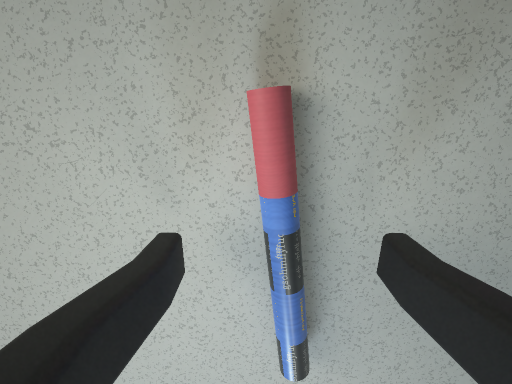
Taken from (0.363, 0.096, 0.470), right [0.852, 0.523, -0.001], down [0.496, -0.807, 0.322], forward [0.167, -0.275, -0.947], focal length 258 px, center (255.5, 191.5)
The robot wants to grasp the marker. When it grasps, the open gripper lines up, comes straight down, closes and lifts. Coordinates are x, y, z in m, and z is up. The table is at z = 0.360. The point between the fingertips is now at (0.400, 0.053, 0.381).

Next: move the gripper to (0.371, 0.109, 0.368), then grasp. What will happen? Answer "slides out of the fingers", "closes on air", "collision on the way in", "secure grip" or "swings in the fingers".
secure grip

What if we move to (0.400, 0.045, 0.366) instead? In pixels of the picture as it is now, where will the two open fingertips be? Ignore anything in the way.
(183, 250) and (351, 250)
